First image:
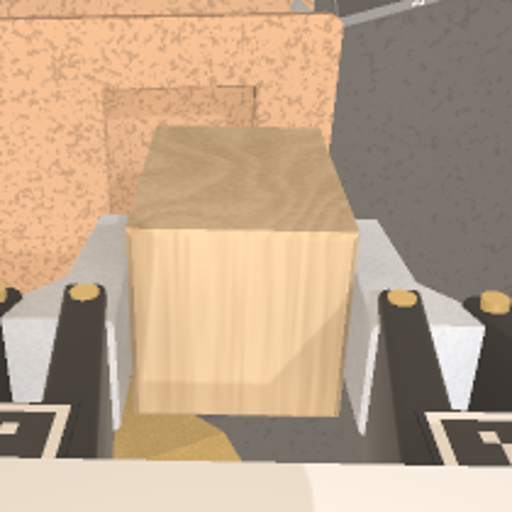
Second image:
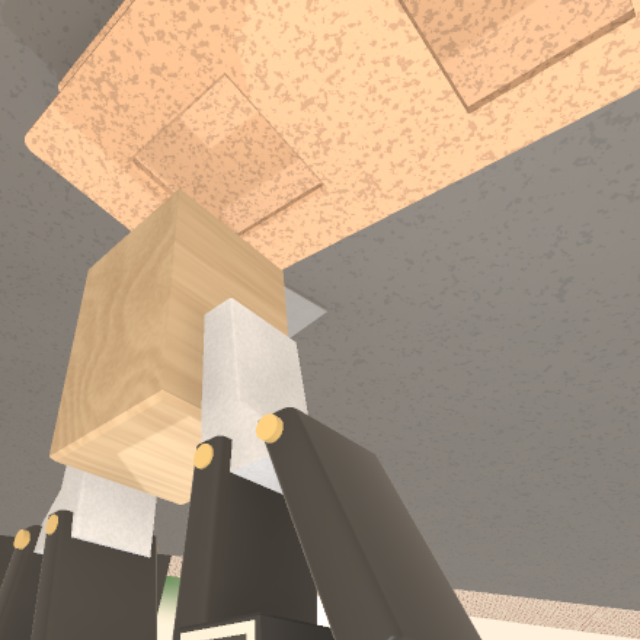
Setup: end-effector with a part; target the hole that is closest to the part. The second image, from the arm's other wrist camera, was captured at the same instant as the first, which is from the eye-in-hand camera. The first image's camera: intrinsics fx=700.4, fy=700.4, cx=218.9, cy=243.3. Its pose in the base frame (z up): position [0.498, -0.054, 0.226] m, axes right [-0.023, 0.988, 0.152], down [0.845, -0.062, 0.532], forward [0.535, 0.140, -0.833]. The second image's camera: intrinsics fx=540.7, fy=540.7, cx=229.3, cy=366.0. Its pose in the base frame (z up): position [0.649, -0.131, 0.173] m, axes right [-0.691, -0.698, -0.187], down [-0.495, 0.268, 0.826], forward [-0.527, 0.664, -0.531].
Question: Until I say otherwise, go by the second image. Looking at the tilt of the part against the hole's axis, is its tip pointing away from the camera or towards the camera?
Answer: away
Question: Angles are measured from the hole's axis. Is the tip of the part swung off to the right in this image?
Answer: No.
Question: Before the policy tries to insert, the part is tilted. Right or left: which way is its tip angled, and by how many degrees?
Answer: Left, 10 degrees
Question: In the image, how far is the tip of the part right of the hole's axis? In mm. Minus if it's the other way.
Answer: -3.0
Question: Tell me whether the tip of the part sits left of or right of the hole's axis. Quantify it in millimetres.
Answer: left, 3.0 mm
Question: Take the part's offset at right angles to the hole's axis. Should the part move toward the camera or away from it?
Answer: toward
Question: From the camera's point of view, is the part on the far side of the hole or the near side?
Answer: The far side
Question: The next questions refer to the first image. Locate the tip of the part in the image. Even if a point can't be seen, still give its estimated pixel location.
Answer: (235, 199)
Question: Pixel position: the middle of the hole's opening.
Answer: (182, 159)
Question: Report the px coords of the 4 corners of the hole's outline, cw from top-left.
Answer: (105, 92), (256, 88), (249, 217), (113, 225)
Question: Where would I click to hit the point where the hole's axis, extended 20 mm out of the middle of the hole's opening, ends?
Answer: (190, 190)
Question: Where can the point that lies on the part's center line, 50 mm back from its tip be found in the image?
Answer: (238, 296)
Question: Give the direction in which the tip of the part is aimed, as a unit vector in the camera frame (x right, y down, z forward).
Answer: [0.01, -0.45, 0.89]
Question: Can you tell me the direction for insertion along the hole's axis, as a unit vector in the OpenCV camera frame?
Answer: [-0.15, -0.53, 0.83]
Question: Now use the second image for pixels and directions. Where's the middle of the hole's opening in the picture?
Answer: (225, 174)
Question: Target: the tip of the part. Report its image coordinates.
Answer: (186, 267)
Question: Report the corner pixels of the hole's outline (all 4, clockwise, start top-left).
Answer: (130, 162), (224, 77), (323, 187), (225, 246)
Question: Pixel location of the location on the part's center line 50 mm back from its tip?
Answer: (176, 412)
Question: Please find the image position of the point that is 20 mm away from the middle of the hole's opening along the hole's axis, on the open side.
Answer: (212, 218)
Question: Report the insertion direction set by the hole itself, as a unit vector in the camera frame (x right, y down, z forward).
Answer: [0.19, -0.83, 0.53]
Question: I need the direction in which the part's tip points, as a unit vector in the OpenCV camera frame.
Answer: [0.00, -0.82, 0.58]
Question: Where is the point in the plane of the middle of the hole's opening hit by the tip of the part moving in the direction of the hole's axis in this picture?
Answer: (208, 197)
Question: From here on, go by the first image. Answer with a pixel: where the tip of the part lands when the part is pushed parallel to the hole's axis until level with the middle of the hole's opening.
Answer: (217, 149)
